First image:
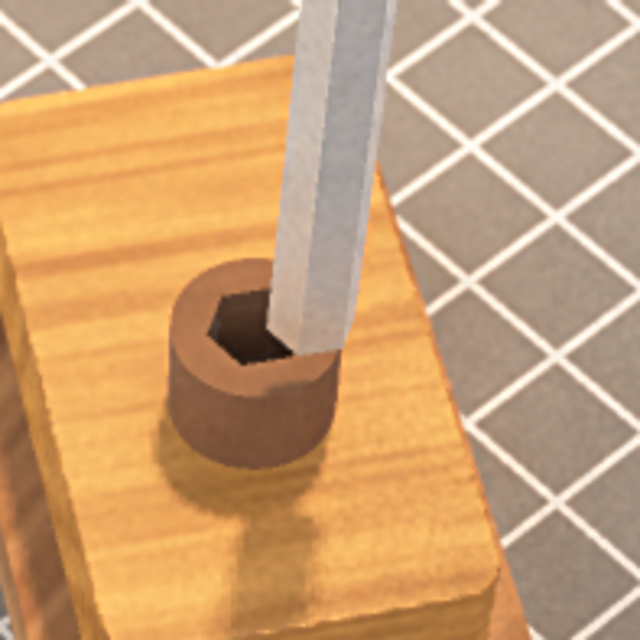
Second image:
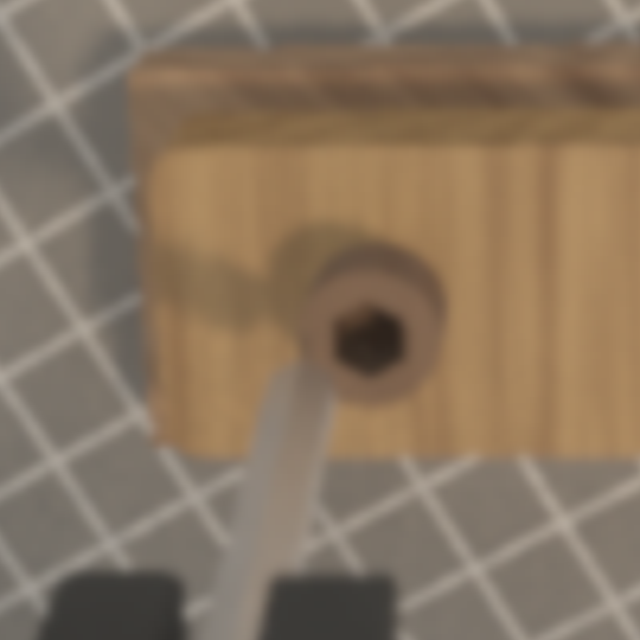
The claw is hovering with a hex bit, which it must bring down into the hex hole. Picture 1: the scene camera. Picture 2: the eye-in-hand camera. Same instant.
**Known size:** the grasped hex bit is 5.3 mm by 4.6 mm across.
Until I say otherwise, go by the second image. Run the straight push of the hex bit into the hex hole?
Not yet. Swing the hex bit's rear end 2° left, pivoting on its tip. Move the hex bit 3.5 mm right and 3.4 mm toward the camera. Then push it straight in.
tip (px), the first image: (310, 325)
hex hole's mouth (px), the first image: (256, 326)
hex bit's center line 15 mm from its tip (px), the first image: (331, 151)
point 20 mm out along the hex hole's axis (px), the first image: (270, 105)
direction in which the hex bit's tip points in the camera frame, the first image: [-0.02, 0.54, 0.84]
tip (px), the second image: (302, 390)
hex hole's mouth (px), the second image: (368, 340)
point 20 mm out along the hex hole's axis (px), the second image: (339, 438)
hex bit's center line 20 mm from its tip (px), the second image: (276, 504)
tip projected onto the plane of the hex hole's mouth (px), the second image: (310, 367)
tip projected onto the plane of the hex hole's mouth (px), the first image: (306, 377)
